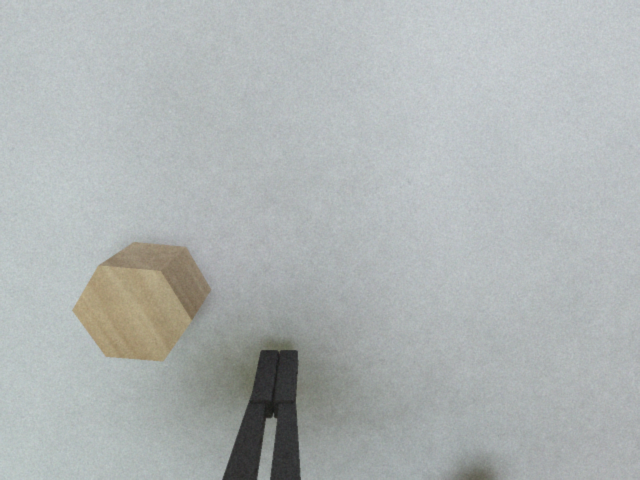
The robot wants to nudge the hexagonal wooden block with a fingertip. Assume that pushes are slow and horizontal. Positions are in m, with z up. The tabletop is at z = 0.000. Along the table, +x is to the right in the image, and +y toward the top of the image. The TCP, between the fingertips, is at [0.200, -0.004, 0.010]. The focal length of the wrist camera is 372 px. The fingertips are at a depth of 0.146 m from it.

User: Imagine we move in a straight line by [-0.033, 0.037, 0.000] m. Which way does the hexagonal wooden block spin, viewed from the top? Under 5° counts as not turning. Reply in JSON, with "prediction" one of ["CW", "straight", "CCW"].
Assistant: {"prediction": "CCW"}

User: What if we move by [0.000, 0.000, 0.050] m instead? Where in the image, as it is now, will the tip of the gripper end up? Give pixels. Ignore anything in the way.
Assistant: [261, 473]
